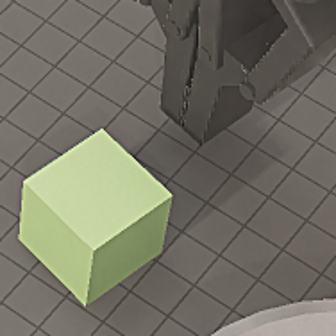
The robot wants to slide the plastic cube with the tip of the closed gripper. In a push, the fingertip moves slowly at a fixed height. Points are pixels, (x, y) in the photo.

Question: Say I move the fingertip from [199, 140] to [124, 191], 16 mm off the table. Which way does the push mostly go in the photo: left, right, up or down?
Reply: left

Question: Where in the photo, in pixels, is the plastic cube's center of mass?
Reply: [93, 217]

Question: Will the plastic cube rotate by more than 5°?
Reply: No
